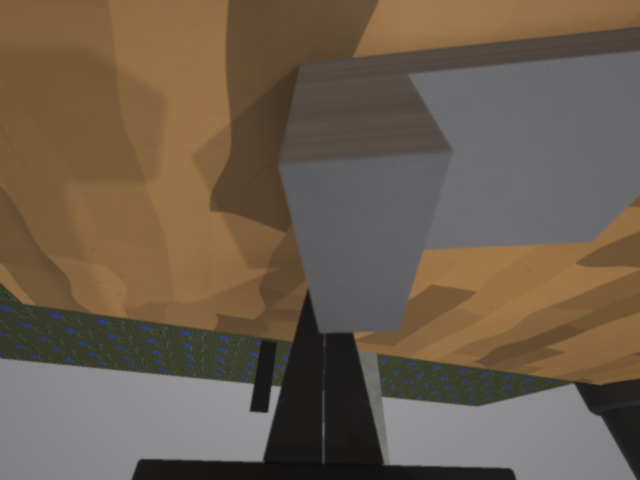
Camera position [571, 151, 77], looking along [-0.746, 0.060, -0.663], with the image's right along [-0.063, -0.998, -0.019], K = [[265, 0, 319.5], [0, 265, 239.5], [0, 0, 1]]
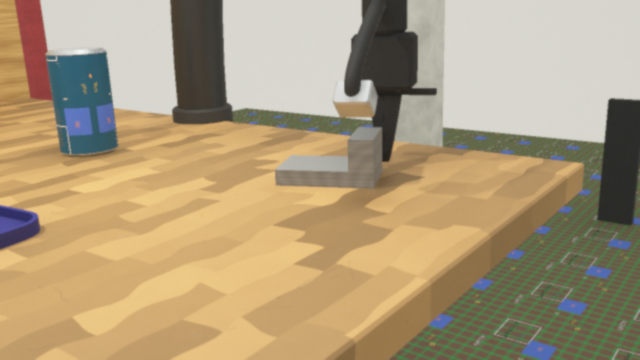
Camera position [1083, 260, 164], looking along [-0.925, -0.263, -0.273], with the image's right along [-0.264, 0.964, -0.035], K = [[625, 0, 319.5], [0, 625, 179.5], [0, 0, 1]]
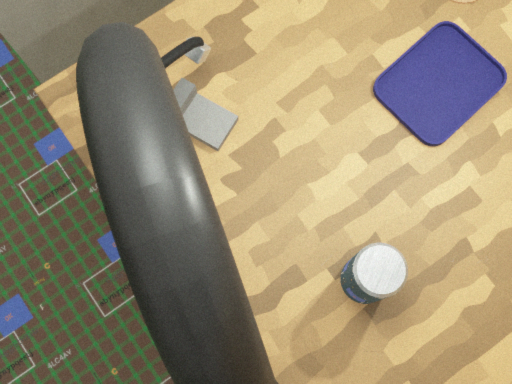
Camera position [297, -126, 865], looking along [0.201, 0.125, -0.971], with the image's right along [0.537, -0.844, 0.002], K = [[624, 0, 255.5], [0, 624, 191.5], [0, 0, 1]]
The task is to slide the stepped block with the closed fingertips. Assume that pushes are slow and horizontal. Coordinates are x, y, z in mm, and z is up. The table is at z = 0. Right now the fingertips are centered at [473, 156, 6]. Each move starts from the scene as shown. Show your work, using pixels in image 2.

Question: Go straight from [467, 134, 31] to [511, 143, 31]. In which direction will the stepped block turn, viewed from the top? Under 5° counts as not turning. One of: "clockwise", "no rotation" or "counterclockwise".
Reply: Center of mass: [341, 163]
Path: [365, 135] to [365, 145]
Looking along the push, its line passes 23 mm left of the center of mass.
Pushing on the left turns it clockwise.
Answer: clockwise

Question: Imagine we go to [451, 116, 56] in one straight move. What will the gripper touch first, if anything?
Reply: Path of the gripper's tip: [385, 161] to [350, 107]
Height above the table: 6 mm to 56 mm
Nothing is in the way.
Answer: Nothing
